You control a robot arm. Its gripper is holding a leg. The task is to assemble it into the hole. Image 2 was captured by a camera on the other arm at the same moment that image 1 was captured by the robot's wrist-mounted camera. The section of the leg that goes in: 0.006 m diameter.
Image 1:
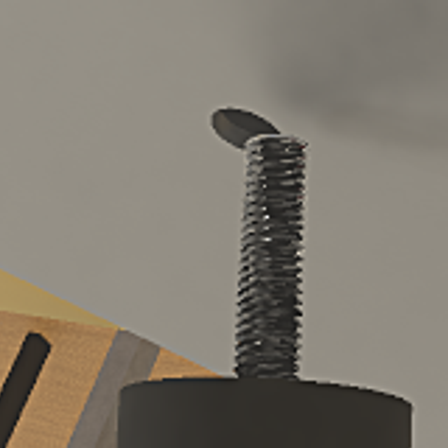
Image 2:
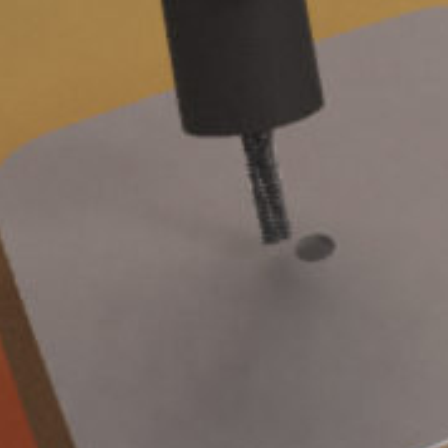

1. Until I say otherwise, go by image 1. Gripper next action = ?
Swing the leg's tail end 18.3° left and 8.7° toward the camera, pivoting on its tip. Shift the leg 3.0 mm left and 5.8 mm away from the camera. Then guide it straight in.

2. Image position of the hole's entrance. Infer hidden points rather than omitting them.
(247, 131)

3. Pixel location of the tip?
(277, 144)

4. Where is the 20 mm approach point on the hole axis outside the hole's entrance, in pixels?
(171, 312)

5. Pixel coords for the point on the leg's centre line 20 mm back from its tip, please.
(267, 361)

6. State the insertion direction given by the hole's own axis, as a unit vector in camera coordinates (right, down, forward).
[0.34, -0.84, 0.43]

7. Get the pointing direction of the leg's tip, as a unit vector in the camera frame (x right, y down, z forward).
[0.05, -0.96, 0.27]

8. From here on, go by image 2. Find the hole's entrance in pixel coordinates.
(314, 247)

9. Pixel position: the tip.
(276, 239)

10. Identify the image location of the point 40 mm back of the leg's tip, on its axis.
(236, 22)

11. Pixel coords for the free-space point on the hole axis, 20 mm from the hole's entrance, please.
(299, 160)

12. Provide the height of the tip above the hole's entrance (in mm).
3.2 mm

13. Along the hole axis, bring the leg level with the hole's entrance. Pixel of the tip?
(279, 253)

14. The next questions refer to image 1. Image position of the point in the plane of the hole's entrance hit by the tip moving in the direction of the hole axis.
(288, 115)
